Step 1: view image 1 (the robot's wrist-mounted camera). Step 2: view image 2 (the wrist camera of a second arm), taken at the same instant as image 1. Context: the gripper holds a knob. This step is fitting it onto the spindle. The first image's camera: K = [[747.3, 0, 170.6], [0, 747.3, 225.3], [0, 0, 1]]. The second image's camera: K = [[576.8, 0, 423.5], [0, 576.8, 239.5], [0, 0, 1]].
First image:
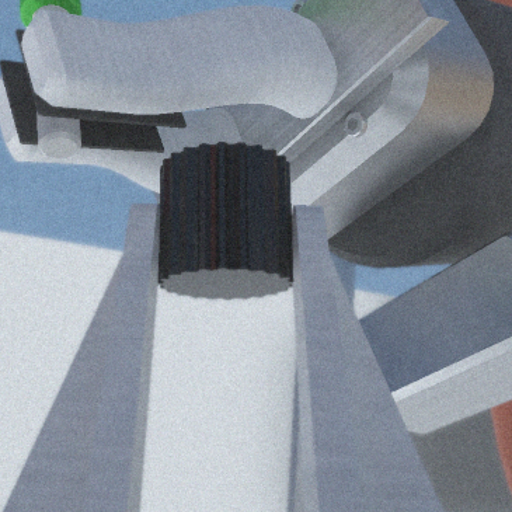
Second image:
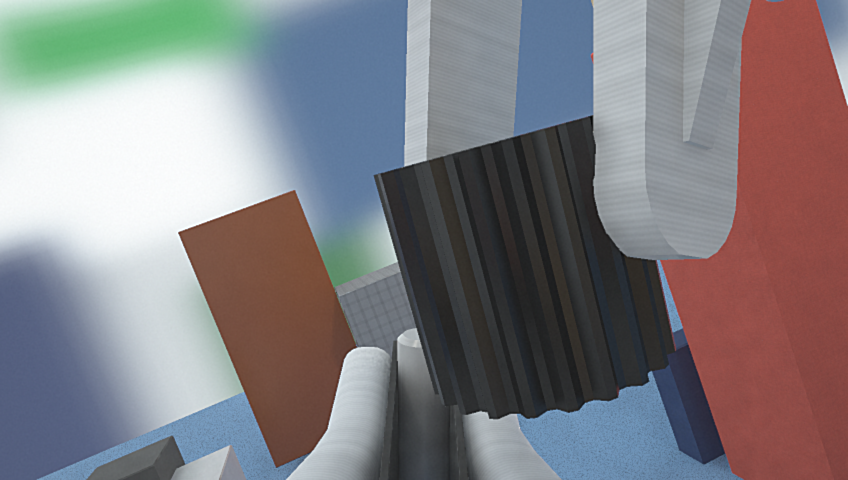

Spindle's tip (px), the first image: (60, 148)
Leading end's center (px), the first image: (224, 168)
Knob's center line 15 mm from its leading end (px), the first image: (225, 252)
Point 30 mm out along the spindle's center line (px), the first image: (70, 309)
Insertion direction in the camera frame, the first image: [-0.13, -0.85, 0.51]
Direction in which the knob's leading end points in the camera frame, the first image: [0.01, -0.95, 0.31]
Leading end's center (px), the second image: (548, 359)
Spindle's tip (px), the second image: (423, 333)
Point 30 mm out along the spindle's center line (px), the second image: (423, 111)
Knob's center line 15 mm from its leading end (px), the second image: (509, 203)
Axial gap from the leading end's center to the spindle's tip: 5 mm
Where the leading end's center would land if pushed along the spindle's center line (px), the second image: (546, 414)
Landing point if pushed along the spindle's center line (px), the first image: (219, 142)

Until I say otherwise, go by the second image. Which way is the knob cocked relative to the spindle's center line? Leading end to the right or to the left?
Right

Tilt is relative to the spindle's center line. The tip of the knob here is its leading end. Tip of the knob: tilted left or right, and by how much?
Right by 15°

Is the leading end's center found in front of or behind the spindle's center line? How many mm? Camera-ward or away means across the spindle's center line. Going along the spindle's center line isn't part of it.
24 mm in front

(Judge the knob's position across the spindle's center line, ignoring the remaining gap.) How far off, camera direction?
24 mm too close to the camera.

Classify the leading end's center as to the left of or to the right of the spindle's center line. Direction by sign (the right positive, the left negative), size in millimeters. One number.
14

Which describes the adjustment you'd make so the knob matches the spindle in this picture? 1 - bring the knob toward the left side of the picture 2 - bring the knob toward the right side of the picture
1

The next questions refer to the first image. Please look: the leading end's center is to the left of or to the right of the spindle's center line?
Right

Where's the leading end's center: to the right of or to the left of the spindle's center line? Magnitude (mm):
27 mm right
